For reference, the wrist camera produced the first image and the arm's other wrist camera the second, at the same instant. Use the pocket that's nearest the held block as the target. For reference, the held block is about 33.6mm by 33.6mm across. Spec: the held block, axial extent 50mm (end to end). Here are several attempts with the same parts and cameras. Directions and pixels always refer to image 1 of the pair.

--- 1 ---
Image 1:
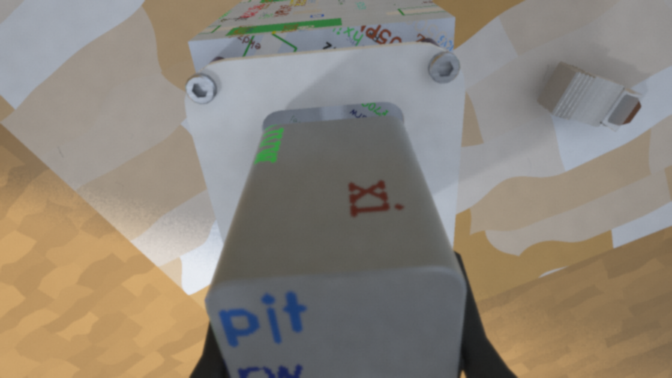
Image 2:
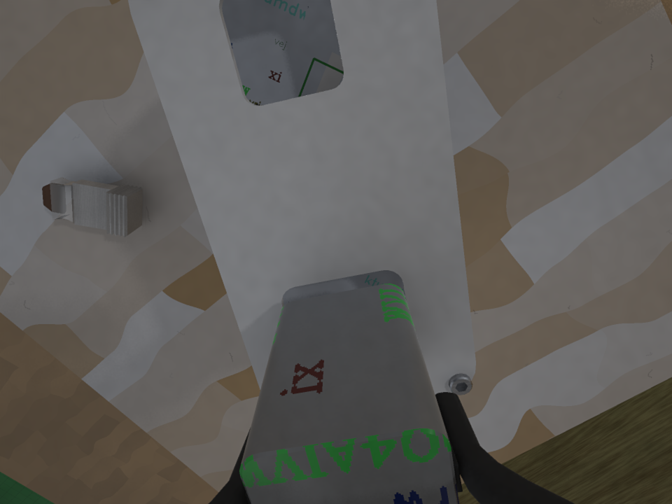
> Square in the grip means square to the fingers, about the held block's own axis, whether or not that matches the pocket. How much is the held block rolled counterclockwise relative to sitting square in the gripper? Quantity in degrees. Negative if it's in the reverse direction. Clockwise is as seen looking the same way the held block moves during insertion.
0

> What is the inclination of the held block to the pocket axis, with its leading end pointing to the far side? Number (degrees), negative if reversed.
0

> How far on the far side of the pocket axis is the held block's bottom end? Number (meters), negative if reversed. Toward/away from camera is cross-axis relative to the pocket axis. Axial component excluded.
0.0000

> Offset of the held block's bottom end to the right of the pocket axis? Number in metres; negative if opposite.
0.0000

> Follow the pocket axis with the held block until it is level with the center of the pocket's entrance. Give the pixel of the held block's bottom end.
(336, 170)

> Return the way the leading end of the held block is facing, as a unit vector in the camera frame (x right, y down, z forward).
[-0.01, -0.52, 0.85]

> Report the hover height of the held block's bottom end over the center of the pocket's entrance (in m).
0.0066

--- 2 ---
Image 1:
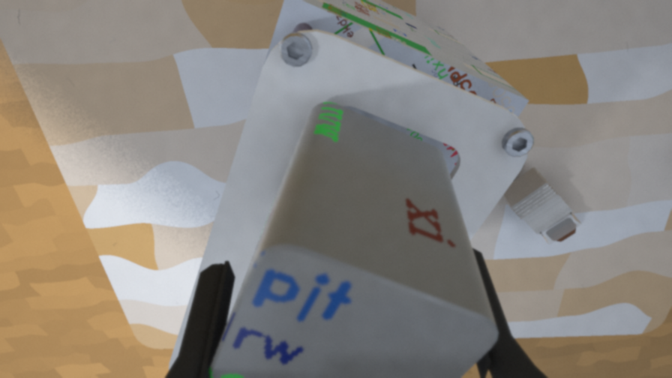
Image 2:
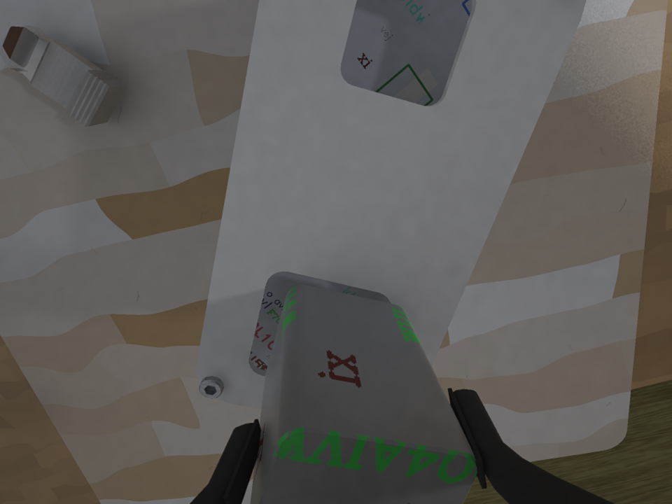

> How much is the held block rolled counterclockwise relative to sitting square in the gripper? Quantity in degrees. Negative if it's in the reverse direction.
-28

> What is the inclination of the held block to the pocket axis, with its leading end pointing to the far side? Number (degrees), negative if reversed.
-1

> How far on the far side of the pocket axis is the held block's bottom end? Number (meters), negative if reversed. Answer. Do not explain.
-0.0030

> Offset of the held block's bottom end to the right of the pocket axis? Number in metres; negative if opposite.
-0.0041

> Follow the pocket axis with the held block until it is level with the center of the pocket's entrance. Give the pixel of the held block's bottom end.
(355, 177)

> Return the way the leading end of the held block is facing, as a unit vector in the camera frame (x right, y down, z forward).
[0.08, -0.52, 0.85]

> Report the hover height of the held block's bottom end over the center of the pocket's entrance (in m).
0.0026

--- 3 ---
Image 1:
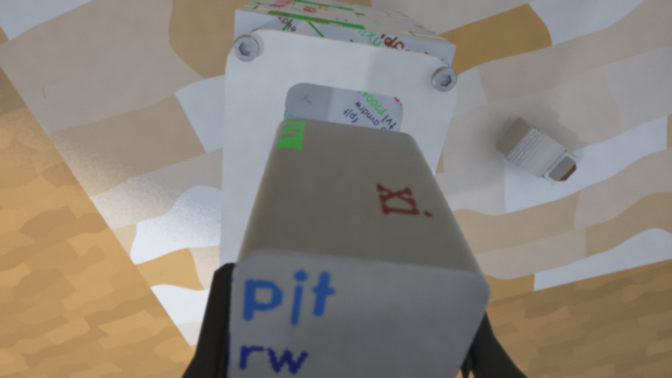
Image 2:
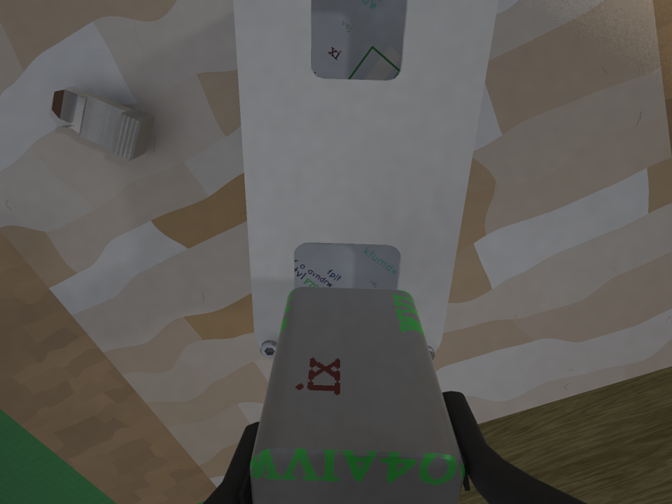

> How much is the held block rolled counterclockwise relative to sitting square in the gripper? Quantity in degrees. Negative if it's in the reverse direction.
-14

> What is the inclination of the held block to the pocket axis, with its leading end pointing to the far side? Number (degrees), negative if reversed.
0

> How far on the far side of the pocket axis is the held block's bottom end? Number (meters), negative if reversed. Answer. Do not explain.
0.0002

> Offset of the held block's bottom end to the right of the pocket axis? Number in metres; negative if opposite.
-0.0006

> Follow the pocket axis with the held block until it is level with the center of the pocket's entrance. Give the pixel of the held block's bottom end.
(336, 146)

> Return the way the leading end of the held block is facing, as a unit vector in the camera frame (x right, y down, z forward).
[-0.02, -0.47, 0.88]

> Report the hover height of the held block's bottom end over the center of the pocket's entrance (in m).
0.0273

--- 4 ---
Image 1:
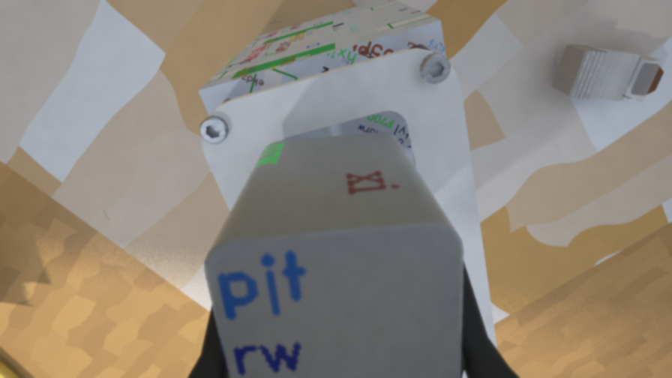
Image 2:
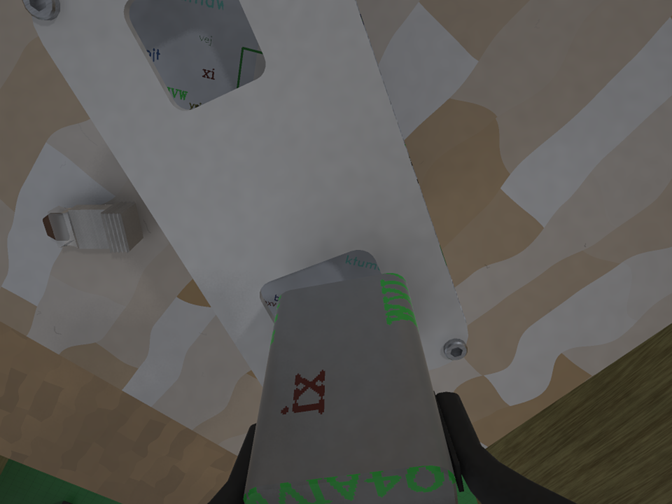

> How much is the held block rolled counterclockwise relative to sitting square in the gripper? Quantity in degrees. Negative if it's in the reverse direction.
0

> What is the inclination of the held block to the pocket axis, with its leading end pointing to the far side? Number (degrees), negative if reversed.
7

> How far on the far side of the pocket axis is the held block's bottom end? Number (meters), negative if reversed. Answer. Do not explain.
0.0003

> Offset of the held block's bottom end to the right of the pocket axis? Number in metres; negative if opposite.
-0.0047

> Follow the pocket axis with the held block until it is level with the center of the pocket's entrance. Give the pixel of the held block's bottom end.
(335, 186)

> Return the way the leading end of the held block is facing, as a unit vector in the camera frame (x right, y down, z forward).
[-0.02, -0.36, 0.93]

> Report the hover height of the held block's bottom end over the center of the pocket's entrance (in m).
0.0083

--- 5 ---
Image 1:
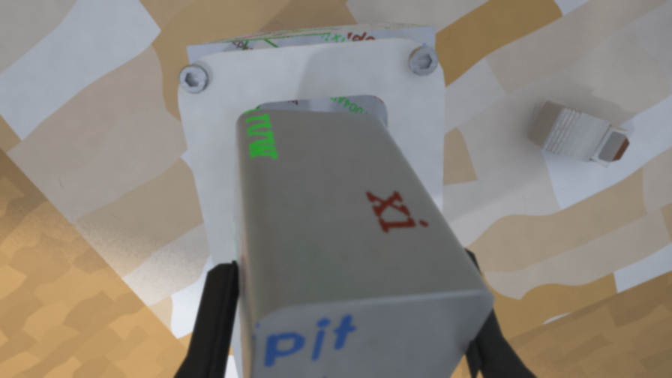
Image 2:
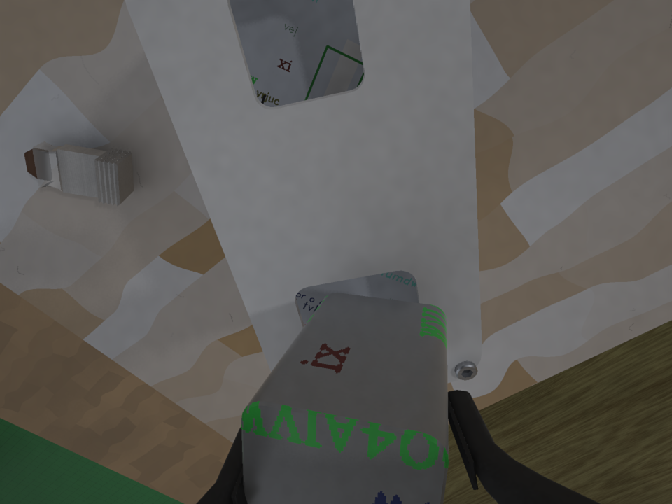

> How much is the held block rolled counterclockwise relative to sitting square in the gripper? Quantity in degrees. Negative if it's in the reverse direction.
-14

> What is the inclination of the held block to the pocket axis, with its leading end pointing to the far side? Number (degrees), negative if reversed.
-14

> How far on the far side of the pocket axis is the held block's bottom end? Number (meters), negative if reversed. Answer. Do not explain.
-0.0009

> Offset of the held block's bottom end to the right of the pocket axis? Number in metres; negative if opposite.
-0.0039

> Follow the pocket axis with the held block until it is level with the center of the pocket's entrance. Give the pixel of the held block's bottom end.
(308, 159)

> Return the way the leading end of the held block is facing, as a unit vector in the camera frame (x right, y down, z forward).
[-0.23, -0.61, 0.76]

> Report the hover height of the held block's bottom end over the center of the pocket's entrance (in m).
0.0106

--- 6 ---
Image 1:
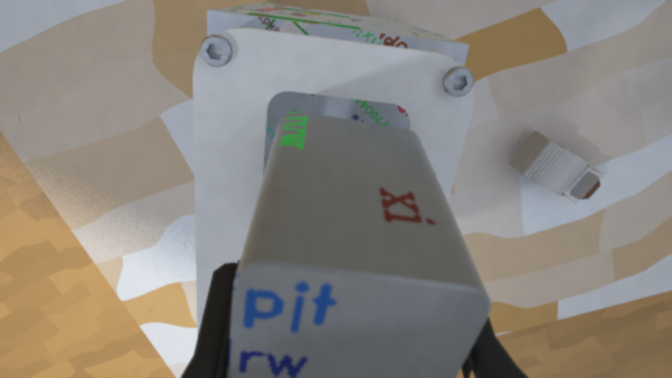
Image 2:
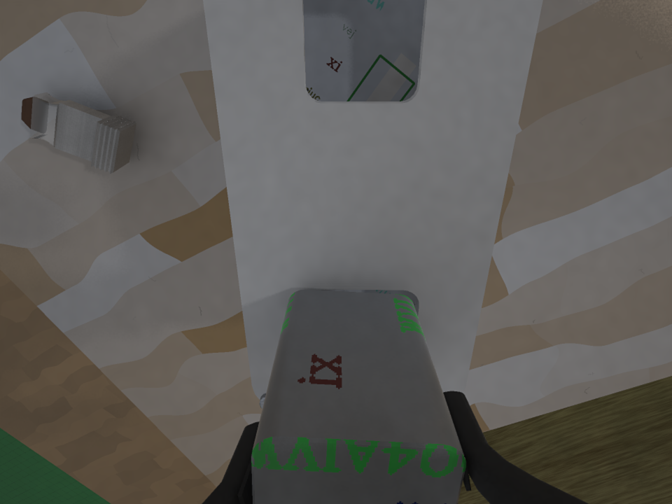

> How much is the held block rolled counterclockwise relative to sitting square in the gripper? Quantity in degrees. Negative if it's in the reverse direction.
-15

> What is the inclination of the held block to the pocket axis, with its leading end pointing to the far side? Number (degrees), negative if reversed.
-6

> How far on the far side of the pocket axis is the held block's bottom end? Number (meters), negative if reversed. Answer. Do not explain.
0.0027

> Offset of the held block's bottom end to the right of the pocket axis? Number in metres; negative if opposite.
0.0016

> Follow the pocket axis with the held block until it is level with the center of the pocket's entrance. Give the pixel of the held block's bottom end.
(339, 175)

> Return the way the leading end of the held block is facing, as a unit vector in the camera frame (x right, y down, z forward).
[-0.01, -0.52, 0.85]

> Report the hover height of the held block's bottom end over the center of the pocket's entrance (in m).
0.0049
